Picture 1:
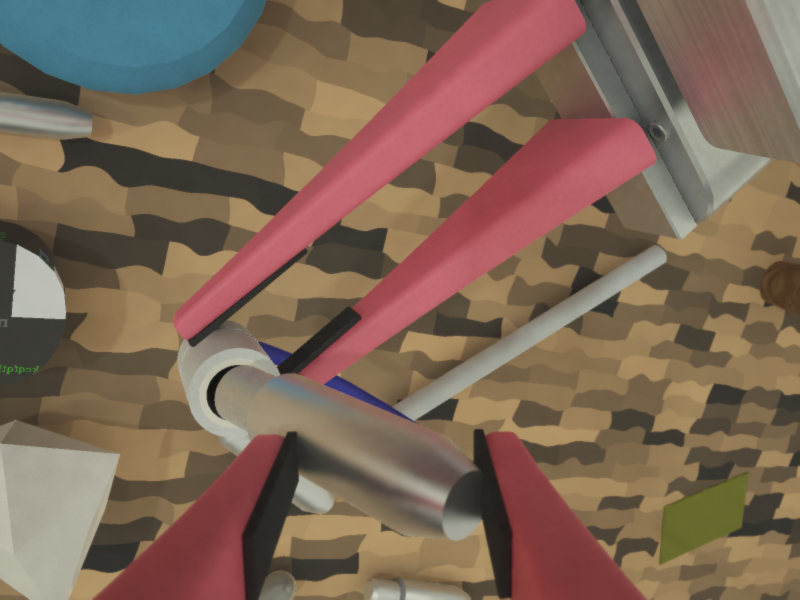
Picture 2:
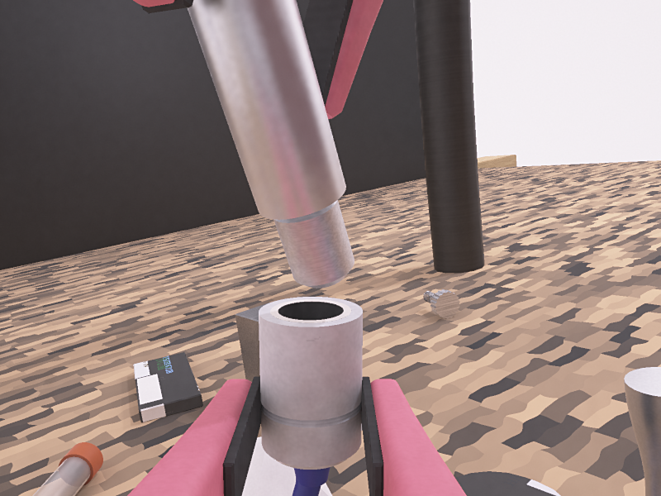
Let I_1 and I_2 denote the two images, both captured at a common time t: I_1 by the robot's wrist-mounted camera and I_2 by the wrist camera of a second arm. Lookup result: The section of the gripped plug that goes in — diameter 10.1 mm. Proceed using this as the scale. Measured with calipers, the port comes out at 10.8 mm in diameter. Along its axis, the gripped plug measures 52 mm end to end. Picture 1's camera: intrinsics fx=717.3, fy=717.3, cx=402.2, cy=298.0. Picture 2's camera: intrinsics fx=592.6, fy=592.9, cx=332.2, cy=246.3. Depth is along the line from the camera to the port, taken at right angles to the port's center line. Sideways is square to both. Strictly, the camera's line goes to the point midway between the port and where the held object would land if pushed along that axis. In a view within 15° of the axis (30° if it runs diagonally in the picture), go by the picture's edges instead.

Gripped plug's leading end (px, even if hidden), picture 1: [236, 391]
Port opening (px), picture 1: [236, 393]
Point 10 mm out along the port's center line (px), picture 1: [246, 411]
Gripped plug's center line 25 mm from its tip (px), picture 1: [326, 436]
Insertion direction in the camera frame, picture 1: [-0.37, -0.20, 0.91]
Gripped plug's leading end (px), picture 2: [326, 275]
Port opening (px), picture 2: [310, 310]
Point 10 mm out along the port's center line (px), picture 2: [310, 250]
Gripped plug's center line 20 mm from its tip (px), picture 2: [290, 160]
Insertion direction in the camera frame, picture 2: [0.00, 0.98, 0.18]
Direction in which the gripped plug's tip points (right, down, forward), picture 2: [0.25, 0.85, 0.45]
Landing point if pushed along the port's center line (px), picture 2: [326, 311]
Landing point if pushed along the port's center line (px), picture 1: [231, 380]
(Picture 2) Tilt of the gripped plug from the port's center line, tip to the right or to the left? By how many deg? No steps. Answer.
15 degrees right
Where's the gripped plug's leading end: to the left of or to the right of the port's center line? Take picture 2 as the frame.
Right
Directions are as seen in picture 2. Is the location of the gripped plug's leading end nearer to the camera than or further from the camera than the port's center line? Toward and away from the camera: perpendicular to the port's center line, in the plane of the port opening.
Nearer
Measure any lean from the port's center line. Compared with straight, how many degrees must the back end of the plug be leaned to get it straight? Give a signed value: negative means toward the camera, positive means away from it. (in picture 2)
+17°
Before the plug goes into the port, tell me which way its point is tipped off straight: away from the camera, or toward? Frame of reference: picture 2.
Away
